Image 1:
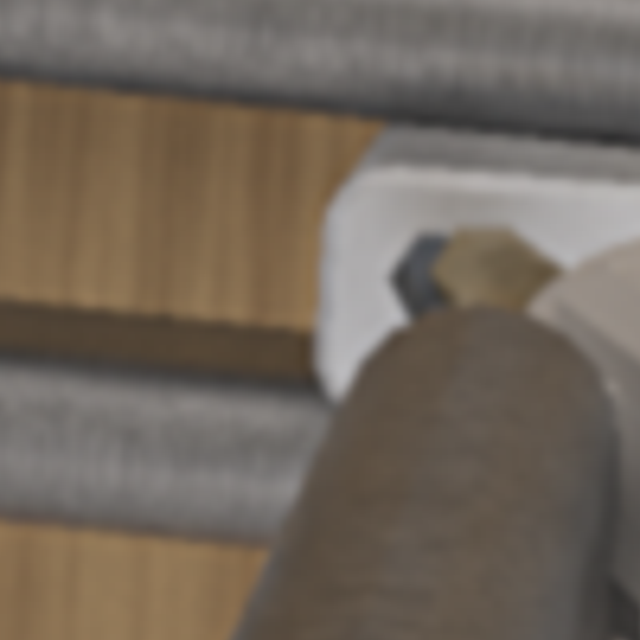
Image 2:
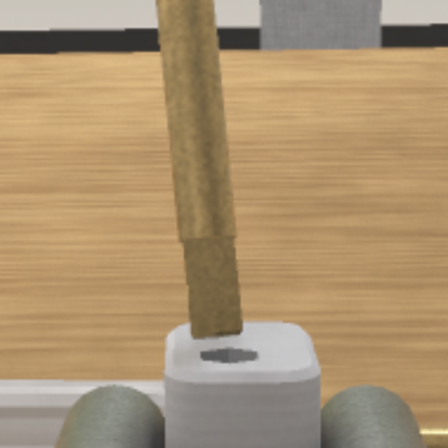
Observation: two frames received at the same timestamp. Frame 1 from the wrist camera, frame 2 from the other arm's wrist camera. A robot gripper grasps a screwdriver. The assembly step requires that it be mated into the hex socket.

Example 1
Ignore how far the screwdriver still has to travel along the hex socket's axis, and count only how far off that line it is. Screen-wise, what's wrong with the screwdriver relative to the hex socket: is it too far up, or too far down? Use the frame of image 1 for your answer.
It's too far up on the screen.

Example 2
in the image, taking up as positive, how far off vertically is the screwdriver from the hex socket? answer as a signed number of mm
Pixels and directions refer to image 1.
+1 mm

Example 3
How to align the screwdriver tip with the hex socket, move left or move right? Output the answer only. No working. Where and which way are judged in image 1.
left

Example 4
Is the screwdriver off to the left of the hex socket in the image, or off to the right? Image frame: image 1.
It's off to the right.

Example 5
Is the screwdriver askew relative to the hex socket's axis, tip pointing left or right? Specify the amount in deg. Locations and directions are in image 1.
left, 16.1 degrees

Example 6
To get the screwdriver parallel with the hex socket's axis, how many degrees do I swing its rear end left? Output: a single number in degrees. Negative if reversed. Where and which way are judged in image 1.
16.1

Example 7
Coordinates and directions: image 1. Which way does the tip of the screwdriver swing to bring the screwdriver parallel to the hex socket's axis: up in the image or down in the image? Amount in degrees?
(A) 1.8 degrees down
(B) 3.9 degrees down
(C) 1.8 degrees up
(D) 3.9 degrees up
D

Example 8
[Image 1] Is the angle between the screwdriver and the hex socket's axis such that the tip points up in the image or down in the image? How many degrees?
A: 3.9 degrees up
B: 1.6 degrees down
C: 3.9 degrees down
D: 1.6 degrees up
C

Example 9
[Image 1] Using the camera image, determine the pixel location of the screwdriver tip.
(480, 271)

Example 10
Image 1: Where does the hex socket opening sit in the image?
(443, 283)

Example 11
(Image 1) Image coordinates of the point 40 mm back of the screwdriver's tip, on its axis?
(623, 383)

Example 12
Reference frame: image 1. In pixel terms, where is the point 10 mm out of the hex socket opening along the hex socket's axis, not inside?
(423, 321)

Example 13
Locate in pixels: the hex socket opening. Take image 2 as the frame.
(229, 355)

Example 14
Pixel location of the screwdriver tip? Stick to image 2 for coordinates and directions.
(217, 337)

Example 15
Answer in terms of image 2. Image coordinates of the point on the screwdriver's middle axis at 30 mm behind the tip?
(189, 49)

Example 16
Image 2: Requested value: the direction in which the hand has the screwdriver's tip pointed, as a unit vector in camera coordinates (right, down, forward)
[0.10, 0.99, -0.12]

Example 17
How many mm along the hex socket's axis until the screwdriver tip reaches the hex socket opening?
1 mm

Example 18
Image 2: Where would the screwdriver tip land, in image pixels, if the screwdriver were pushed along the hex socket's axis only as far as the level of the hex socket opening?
(217, 350)

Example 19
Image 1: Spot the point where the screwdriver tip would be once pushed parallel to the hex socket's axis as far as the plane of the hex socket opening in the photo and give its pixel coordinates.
(482, 266)

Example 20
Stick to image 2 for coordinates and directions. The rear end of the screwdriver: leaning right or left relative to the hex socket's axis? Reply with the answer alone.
left

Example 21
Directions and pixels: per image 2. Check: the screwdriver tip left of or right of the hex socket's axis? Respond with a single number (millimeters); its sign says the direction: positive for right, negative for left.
-1

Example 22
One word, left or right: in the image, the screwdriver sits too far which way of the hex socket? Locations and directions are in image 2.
left
